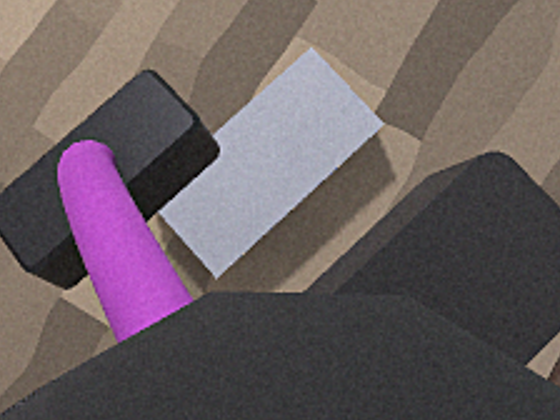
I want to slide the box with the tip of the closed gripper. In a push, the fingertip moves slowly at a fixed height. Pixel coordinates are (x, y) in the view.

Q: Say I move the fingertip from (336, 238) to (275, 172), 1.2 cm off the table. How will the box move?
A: It slides along with almost no turn.
